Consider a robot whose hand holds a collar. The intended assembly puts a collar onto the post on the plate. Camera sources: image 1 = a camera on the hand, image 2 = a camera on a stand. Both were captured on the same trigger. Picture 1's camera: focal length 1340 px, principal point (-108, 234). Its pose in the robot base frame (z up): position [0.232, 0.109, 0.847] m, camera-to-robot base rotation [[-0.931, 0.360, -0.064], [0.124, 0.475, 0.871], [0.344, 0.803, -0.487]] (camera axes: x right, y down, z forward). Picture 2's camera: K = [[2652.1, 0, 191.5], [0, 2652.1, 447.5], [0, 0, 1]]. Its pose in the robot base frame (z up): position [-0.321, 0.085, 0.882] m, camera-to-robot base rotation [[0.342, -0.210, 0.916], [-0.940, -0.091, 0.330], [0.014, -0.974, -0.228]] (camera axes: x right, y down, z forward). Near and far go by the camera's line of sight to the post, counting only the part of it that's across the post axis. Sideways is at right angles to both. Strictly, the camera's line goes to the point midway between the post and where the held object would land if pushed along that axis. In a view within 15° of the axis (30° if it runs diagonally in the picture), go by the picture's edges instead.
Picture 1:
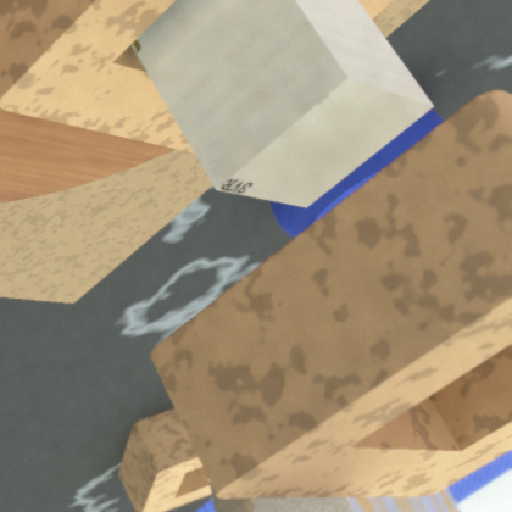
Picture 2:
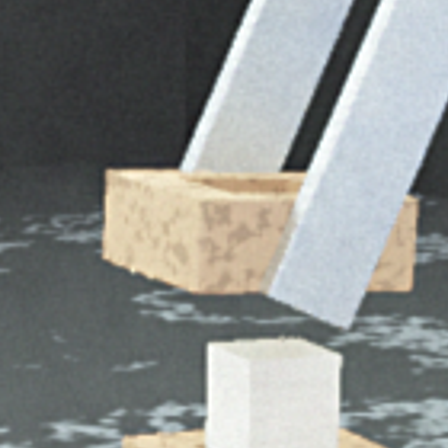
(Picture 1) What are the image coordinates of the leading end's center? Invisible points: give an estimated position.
(415, 258)

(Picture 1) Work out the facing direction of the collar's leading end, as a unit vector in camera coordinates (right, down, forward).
[-0.31, -0.80, 0.51]

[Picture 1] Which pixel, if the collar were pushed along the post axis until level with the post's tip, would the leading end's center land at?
(346, 152)

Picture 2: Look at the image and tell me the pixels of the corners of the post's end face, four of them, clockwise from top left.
(208, 343), (296, 337), (340, 354), (250, 361)

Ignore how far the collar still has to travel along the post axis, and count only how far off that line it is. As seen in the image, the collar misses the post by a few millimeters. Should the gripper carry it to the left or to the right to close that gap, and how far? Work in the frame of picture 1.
To the left, 2 mm

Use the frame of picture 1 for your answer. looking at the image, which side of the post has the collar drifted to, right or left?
right

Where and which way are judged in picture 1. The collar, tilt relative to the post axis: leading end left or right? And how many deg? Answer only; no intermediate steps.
1 deg right

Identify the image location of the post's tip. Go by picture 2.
(273, 349)

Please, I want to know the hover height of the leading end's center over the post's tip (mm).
15

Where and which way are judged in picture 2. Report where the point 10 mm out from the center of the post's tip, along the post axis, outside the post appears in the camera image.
(274, 299)

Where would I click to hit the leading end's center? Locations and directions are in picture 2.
(254, 274)

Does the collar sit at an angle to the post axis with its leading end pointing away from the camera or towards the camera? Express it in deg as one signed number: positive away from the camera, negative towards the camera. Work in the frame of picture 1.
2

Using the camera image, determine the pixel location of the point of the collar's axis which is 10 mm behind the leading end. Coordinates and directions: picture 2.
(257, 223)

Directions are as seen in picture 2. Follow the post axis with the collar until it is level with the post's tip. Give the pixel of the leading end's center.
(253, 350)

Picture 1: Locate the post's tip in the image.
(325, 147)

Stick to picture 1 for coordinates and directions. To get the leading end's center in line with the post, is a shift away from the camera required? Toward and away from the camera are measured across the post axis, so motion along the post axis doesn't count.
no

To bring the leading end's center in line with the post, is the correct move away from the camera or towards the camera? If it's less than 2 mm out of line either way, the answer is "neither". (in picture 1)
towards

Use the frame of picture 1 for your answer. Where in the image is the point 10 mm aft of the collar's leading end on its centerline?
(461, 333)

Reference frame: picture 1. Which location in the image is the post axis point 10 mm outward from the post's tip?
(370, 216)

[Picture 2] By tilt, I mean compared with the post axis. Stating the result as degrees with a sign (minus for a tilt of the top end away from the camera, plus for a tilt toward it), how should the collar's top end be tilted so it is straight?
+2°

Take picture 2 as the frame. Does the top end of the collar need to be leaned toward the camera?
Yes
